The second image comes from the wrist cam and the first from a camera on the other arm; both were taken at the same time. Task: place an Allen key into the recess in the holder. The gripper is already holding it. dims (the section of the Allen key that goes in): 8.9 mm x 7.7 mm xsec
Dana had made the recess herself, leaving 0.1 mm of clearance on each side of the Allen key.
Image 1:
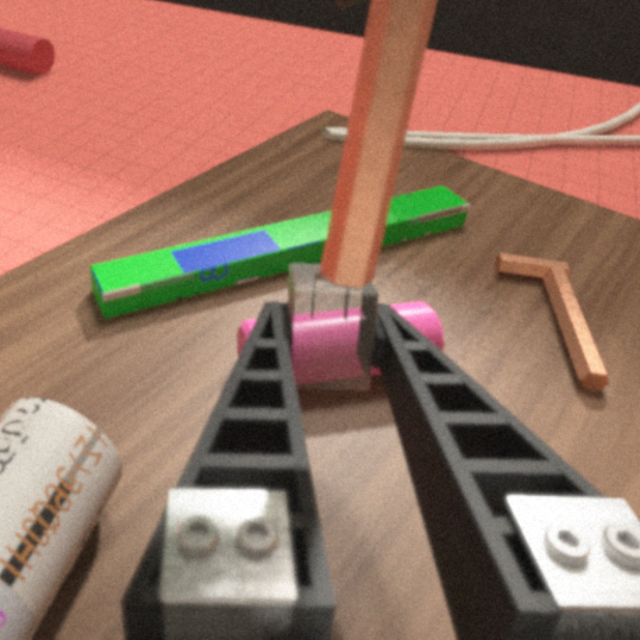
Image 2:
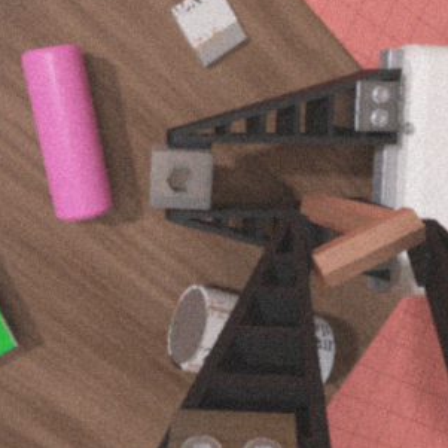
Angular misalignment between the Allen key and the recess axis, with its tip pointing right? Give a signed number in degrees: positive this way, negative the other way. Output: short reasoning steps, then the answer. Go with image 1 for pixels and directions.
Tip at [345, 278]
30 mm back along its center line: [383, 98]
If it were straight, that would be at [361, 95]
The difference has a component of 21.6 px right
At about 6.8 px/mm, that's 21.6 / 6.8 = 3.2 mm
Its back end leans asin(3.2 / 30) = 6° that way, so its tip points left
So: -6
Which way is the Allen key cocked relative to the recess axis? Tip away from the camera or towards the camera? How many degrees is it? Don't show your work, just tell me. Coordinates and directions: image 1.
away, 4°
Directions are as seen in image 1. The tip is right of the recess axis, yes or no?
yes
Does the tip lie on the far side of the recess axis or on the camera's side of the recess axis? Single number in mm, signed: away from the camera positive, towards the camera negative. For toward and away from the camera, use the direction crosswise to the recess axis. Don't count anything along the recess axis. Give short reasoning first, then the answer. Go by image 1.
Tip at [345, 278], recess at [331, 277]
Gap along the axis ≈ 14.3 mm
Pushed straight in, it lands at [339, 355]
Its miss has a component of 75.5 px towards the camera
Scale that way ≈ 1.89 px/mm
Offset = 75.5 / 1.89 = 39.9 mm
So: -39.9
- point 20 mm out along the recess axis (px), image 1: [338, 194]
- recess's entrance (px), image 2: [180, 180]
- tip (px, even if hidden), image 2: [312, 206]
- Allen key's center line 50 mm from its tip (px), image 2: [383, 227]
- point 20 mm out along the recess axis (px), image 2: [182, 190]
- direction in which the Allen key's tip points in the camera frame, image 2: [-0.21, -0.02, 0.98]
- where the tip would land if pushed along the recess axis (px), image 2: [303, 198]
